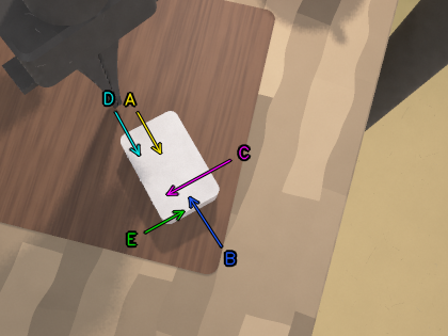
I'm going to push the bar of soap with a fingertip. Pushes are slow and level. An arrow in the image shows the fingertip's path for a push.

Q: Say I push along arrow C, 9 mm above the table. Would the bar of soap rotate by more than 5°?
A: Yes.
